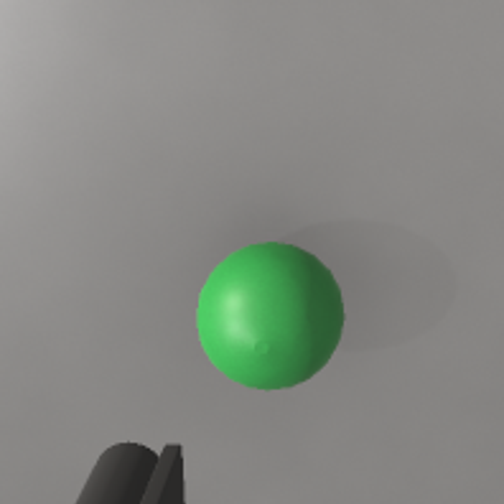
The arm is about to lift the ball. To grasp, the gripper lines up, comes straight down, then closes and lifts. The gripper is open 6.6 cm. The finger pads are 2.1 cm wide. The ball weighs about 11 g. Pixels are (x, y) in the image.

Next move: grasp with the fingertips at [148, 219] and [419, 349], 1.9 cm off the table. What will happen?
It's held firmly, and lifts cleanly.
